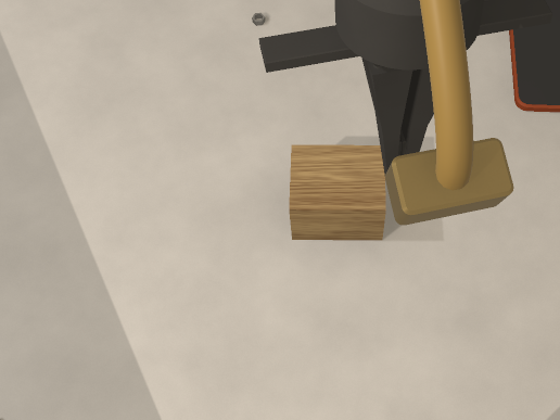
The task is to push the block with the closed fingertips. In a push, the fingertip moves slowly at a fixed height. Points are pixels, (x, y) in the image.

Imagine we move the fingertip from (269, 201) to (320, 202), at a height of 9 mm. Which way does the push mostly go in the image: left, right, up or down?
right

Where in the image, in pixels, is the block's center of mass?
(337, 193)

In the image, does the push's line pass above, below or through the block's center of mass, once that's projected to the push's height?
Through it

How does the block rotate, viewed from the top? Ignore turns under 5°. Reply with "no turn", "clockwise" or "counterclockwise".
no turn
